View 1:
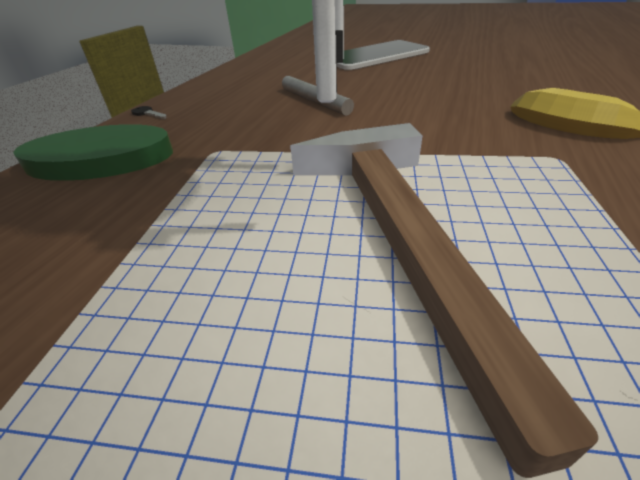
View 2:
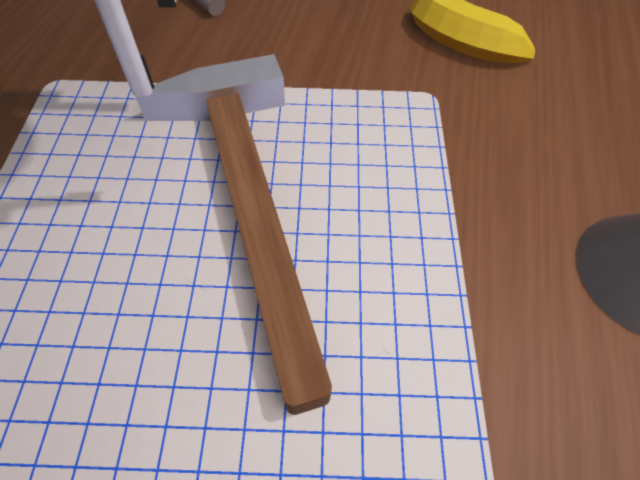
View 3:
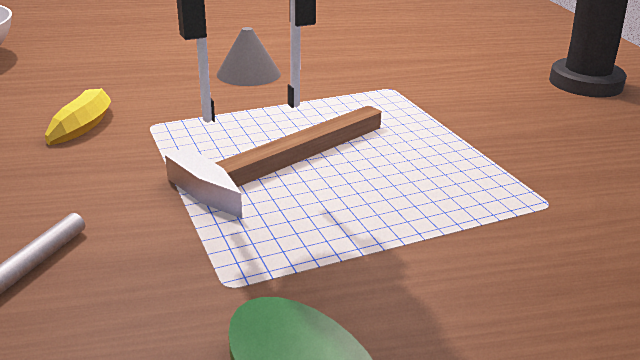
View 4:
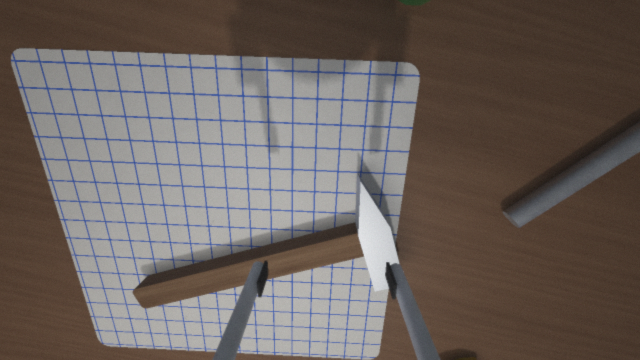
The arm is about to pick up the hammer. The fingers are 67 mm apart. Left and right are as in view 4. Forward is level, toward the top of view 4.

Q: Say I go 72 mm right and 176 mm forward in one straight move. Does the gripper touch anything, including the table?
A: No
